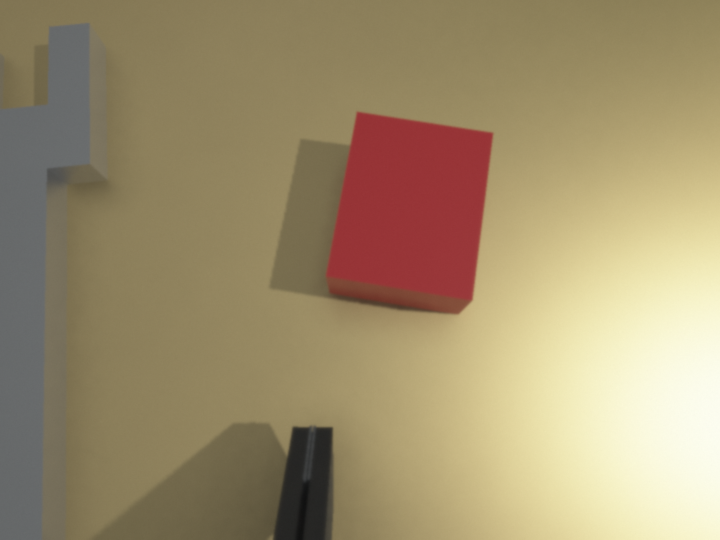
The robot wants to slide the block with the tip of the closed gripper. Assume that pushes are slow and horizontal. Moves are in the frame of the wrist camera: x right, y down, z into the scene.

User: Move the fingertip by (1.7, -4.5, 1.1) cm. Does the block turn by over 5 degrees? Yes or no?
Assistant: No
